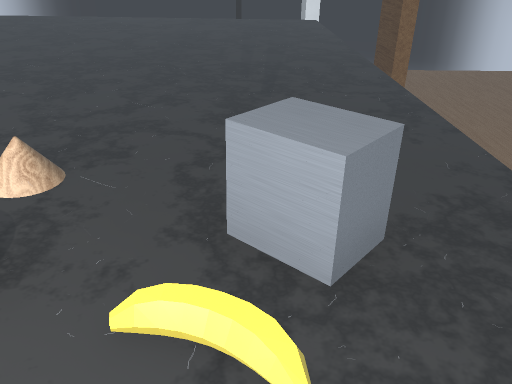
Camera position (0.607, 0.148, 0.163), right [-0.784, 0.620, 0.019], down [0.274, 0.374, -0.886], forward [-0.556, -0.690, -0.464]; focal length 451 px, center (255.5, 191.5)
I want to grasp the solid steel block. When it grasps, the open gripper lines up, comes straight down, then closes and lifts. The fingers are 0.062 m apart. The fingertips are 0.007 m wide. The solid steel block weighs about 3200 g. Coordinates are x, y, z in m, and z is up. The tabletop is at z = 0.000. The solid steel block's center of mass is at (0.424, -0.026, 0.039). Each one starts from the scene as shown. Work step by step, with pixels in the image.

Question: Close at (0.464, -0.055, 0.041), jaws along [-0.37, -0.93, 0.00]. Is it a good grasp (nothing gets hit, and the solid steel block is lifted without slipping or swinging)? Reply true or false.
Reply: Open fingertips: (218, 160) and (242, 203)
Their height above the table: 0.041 m
Way in: clear.
The fingers overlap it by 0.037 m from their tips.
They meet a corner or a slope.
That's too steep for friction to hold.
Answer: false

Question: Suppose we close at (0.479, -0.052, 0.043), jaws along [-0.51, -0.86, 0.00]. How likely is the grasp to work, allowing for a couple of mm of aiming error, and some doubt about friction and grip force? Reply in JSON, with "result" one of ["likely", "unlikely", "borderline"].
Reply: Open fingertips: (208, 164) and (213, 212)
Their height above the table: 0.043 m
Way in: clear.
Between the pads: nothing. They close 0.007 m to the side of it.
Answer: {"result": "unlikely"}
